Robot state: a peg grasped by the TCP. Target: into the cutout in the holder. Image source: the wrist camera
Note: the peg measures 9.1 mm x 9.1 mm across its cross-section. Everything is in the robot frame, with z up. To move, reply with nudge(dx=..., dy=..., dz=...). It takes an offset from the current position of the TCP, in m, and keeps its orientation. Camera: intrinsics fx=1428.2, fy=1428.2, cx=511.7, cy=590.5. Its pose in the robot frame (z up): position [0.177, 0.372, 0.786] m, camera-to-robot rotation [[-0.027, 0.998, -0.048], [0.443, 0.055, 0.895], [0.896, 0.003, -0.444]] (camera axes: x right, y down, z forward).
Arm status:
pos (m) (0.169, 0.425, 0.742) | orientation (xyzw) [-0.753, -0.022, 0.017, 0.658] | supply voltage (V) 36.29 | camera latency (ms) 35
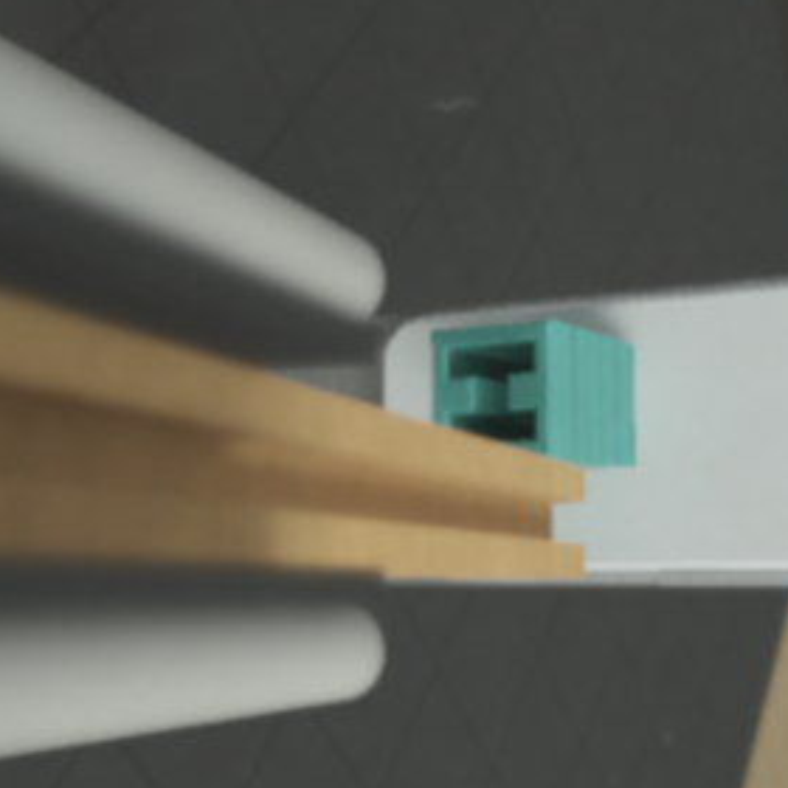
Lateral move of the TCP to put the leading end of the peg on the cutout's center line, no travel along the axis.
nudge(dx=-0.013, dy=-0.001, dz=-0.010)
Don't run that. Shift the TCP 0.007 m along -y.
nudge(dx=0.000, dy=-0.007, dz=0.000)
